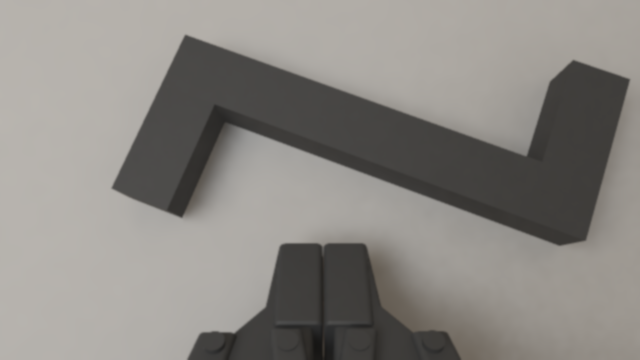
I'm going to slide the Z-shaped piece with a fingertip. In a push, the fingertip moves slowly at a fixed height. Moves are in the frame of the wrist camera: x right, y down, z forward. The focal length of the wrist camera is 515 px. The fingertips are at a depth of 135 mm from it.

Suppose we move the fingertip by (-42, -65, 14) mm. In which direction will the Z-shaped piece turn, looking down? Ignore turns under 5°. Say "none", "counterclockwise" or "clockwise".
clockwise
